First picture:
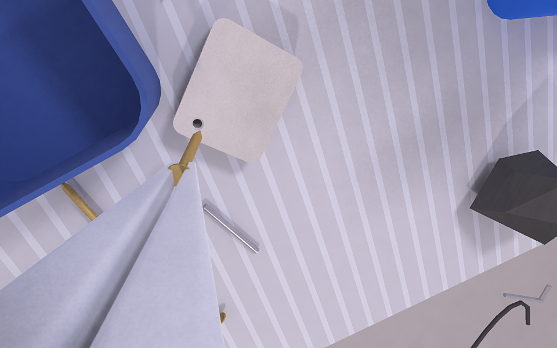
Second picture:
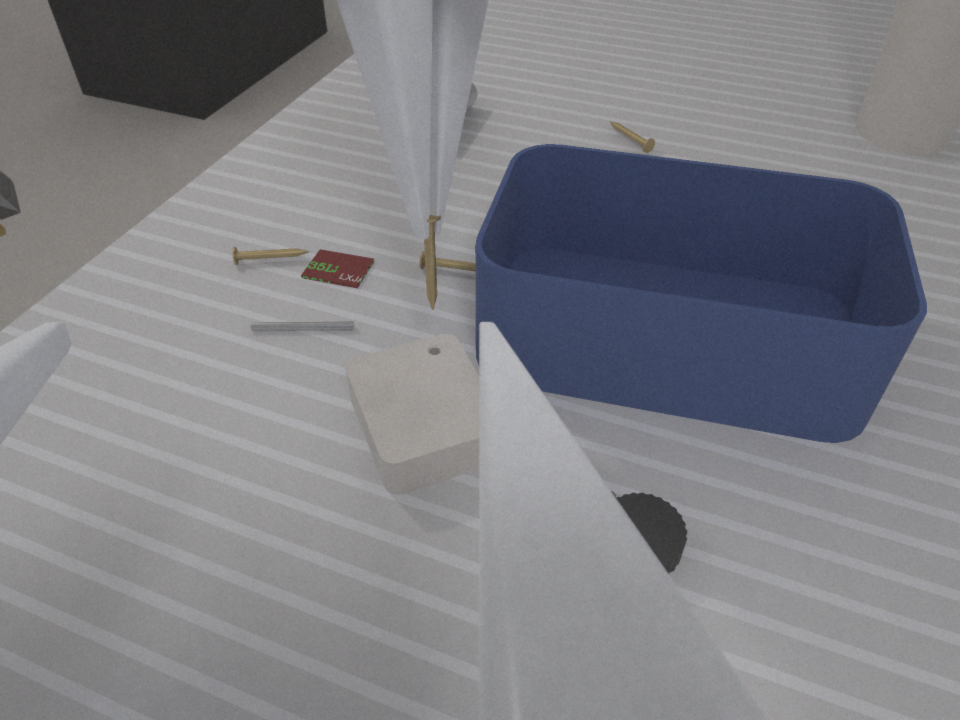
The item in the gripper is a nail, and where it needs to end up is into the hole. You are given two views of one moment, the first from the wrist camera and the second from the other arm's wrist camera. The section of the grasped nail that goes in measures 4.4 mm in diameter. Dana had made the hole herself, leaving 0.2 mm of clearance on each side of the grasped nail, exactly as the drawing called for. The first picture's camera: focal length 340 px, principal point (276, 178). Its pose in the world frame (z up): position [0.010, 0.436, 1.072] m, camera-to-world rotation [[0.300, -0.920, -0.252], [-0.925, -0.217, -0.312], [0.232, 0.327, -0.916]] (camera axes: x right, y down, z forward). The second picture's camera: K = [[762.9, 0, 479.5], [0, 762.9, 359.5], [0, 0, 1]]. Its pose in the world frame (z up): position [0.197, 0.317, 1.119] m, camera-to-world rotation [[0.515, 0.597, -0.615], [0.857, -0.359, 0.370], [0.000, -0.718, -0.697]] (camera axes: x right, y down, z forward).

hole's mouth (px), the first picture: (197, 123)
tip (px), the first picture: (200, 131)
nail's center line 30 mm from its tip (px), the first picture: (185, 163)
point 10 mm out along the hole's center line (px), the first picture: (197, 127)
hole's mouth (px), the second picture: (434, 349)
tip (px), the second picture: (432, 309)
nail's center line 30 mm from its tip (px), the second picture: (429, 239)
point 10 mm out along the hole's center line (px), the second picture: (433, 332)
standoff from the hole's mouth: 23.9 mm
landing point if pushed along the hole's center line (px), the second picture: (435, 351)
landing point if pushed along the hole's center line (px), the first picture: (198, 122)
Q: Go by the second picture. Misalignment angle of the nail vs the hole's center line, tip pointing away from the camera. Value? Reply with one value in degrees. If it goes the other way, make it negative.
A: -18.3
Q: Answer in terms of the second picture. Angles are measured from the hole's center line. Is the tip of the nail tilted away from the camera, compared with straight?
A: No
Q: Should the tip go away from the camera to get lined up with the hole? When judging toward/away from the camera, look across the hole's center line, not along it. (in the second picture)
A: yes
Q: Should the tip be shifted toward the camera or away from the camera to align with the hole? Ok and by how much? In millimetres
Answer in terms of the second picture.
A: away, 1.2 mm
